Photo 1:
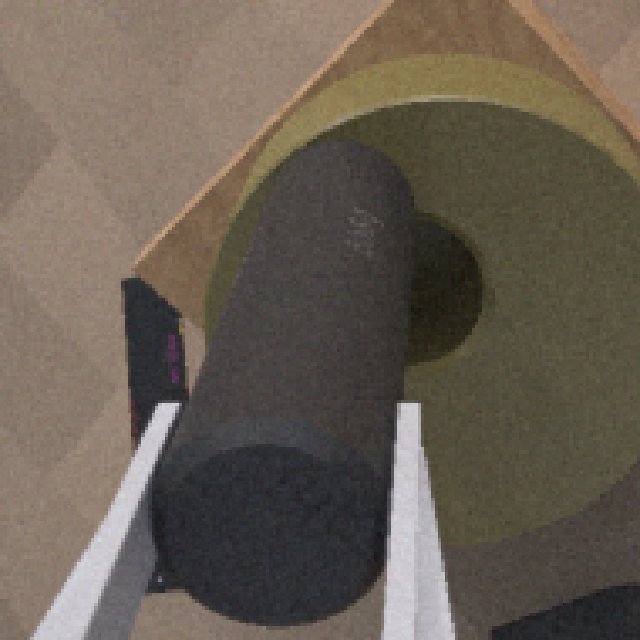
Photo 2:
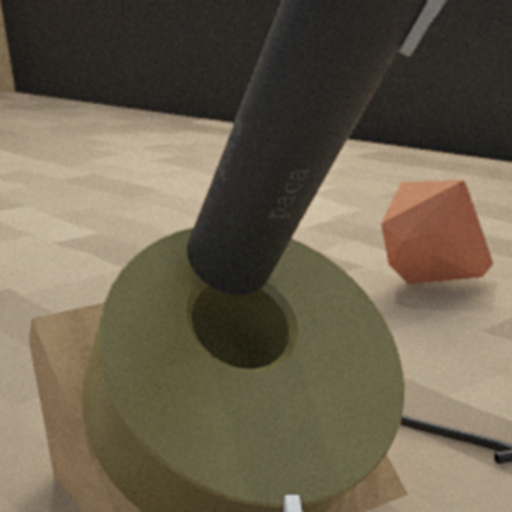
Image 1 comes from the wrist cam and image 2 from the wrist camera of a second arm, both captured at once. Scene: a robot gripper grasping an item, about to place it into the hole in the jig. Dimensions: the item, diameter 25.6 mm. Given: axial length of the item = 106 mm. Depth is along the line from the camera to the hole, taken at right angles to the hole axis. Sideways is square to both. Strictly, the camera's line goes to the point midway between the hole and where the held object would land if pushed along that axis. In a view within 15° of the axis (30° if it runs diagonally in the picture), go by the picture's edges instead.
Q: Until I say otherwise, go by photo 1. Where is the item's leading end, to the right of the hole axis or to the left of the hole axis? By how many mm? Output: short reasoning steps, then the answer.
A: Leading end at (342, 208), hole at (403, 297)
Gap along the axis ≈ 0.1 mm
Pushed straight in, it lands at (342, 208)
Its miss has a component of 72.9 px to the left
Scale that way ≈ 5.63 px/mm
Offset = 72.9 / 5.63 = 12.9 mm
=> 12.9 mm left

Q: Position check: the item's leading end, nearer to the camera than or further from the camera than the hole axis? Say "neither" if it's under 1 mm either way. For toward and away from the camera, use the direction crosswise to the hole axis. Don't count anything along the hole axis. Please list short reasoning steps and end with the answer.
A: Photo 1: leading end at (342, 208), hole at (403, 297)
Photo 2: leading end at (228, 261), hole at (243, 320)
Let g be the gap along the axis, d the offset away from photo 1's camera, and s the offset to the right in photo 1
s ≈ -12.9 mm
In photo 1 it looks -14.5 mm out along the axis: 0.38 g + 0.92 d + 0.07 s = -14.5
In photo 2 it looks 12.4 mm out along the axis: 0.61 g - 0.79 d - 0.04 s = 12.4
Solving: g = 0.2 mm, d = -14.9 mm
=> nearer
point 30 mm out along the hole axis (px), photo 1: (398, 368)
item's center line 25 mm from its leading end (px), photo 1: (331, 258)
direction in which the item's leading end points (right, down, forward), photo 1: [0.00, -0.43, 0.90]
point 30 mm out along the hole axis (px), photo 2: (279, 255)
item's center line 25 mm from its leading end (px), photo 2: (255, 203)
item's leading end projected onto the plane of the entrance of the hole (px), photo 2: (227, 261)

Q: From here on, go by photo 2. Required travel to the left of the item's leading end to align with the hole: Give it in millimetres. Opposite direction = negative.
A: -11.5

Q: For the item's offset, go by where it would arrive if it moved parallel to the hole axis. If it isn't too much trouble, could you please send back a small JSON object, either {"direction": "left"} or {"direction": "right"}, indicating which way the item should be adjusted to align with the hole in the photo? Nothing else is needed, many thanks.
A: {"direction": "right"}
